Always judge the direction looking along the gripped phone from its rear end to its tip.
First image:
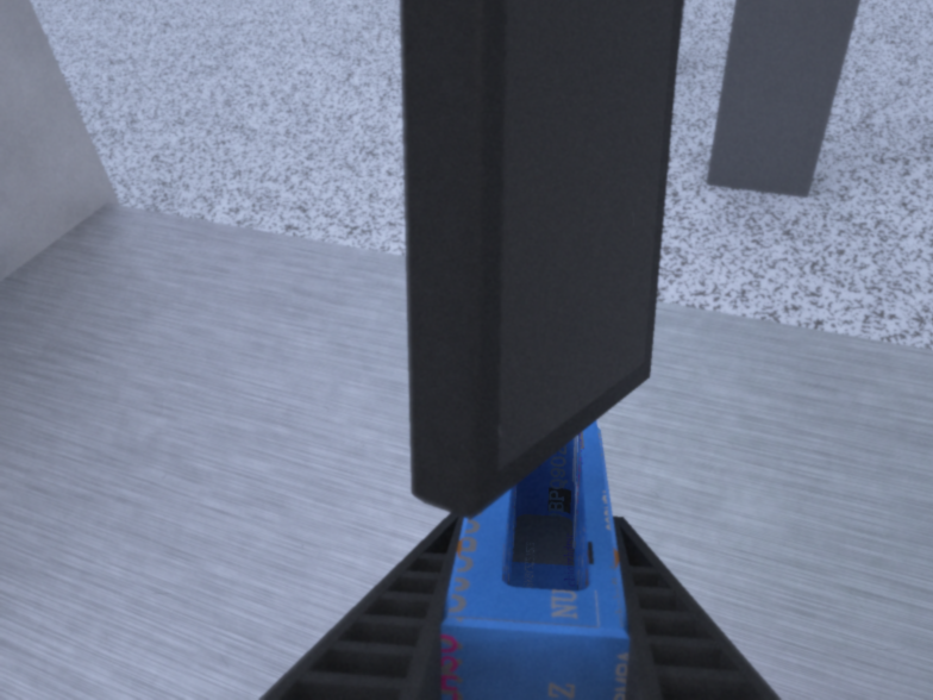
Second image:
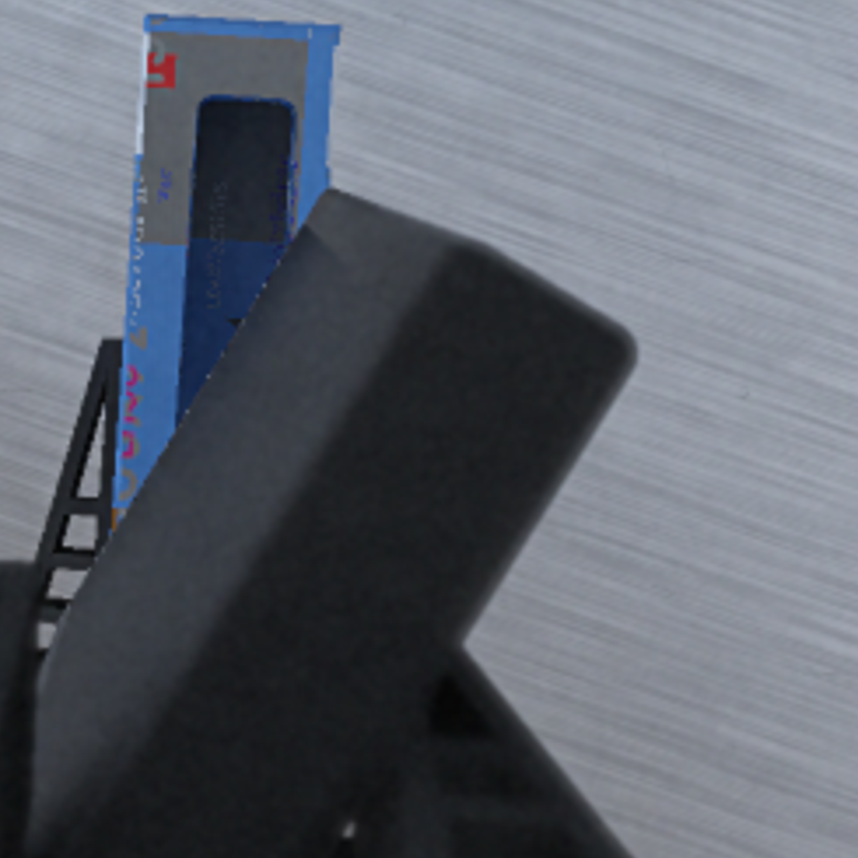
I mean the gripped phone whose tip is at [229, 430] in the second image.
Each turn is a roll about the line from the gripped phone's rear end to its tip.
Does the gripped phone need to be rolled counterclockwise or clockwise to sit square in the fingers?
counterclockwise
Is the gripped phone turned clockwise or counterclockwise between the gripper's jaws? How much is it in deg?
clockwise, 28 deg
